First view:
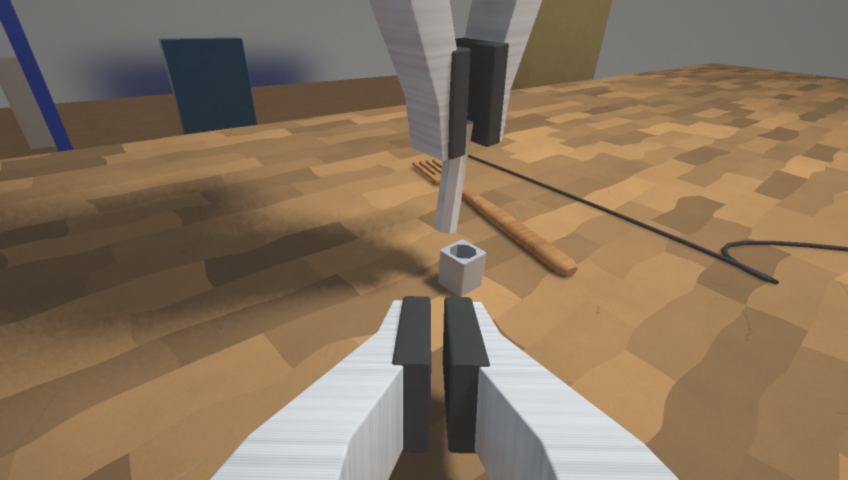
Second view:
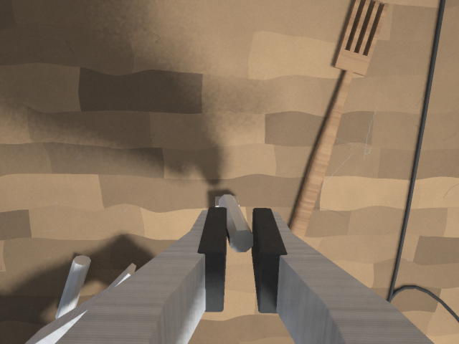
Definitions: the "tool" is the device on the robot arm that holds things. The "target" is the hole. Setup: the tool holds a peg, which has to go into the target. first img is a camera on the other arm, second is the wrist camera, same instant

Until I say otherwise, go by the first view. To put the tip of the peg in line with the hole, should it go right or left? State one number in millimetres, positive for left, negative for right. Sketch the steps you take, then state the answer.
Leading end at [445, 228], hole at [463, 251]
Gap along the axis ≈ 6.3 mm
Pushed straight in, it lands at [444, 240]
Its miss has a component of 19.7 px left
Scale that way ≈ 2.4 px/mm
Offset = 19.7 / 2.4 = 8.2 mm
=> -8.2
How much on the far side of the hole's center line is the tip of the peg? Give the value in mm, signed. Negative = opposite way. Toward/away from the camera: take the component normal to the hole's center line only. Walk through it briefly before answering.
The first view: leading end at [445, 228], hole at [463, 251]
The second view: leading end at [227, 202], hole at [227, 216]
Let g be the gap along the axis, d the offset away from the first view's camera, and s the offset to the right in the first view
s ≈ -8.2 mm
In the first view it looks 8.8 mm out along the axis: 0.85 g + 0.53 d + 0.02 s = 8.8
In the second view it looks -7.4 mm out along the axis: 0.39 g - 0.55 d + 0.73 s = -7.4
Solving: g = 6.2 mm, d = 7.0 mm
=> +7.0
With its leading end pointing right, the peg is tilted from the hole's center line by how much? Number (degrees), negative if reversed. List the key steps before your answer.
Leading end at [445, 228]
20 mm back along its center line: [451, 182]
If it were straight, that would be at [448, 183]
The difference has a component of 2.8 px right
At about 2.54 px/mm, that's 2.8 / 2.54 = 1.1 mm
Its back end leans asin(1.1 / 20) = 3° that way, so its leading end points left
=> -3
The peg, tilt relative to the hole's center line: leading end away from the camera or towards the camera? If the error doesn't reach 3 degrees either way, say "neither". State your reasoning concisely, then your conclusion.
Leading end at [445, 228]
20 mm back along its center line: [451, 182]
If it were straight, that would be at [448, 183]
The difference has a component of 1.3 px away from the camera
At about 0.99 px/mm, that's 1.3 / 0.99 = 1.3 mm
Its back end leans asin(1.3 / 20) = 4° that way, so its leading end points towards the camera
=> towards
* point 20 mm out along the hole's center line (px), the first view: [467, 207]
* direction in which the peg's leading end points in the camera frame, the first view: [-0.10, 0.88, 0.46]
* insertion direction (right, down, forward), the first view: [-0.04, 0.86, 0.51]
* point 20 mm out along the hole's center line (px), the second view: [229, 232]
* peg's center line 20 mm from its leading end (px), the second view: [232, 217]
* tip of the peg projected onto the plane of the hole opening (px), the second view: [226, 198]
